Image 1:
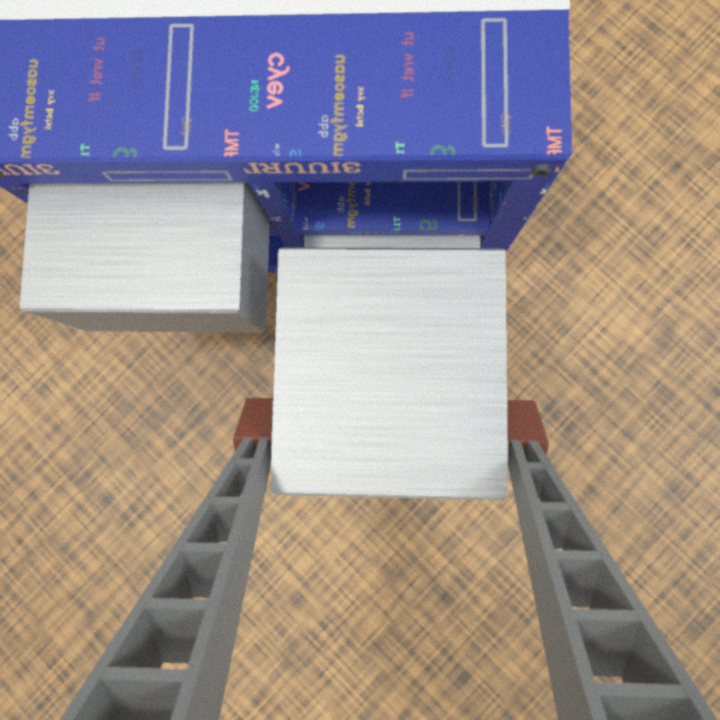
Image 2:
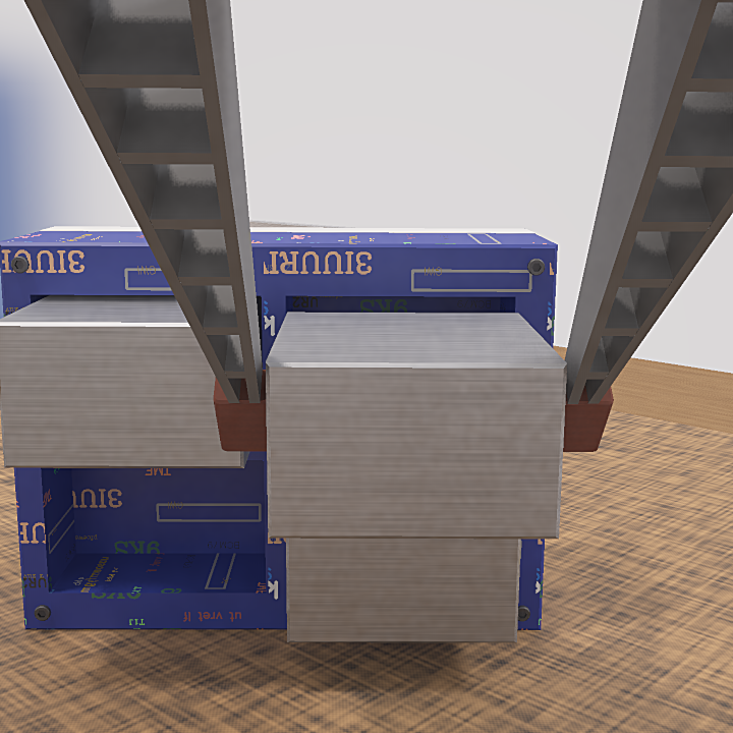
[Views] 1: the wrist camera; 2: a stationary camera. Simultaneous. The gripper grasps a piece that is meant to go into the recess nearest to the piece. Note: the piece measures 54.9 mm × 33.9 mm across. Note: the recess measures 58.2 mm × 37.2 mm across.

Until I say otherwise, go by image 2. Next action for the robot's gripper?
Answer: It's lined up and straight, so slide it straight in.
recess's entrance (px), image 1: (391, 208)
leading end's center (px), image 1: (390, 264)
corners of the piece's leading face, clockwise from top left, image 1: (282, 247), (501, 248), (482, 279), (300, 278)
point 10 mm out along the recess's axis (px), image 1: (391, 243)
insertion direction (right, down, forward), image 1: [0.02, -0.99, 0.12]
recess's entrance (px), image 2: (399, 368)
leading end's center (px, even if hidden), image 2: (402, 381)
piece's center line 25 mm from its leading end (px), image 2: (406, 407)
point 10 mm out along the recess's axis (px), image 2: (401, 376)
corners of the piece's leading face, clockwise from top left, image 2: (290, 314), (514, 315), (510, 446), (292, 445)
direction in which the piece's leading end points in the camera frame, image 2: [-0.01, -0.21, 0.98]
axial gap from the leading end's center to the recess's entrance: 16 mm
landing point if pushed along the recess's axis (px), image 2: (399, 367)
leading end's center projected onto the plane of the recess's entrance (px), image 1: (391, 207)
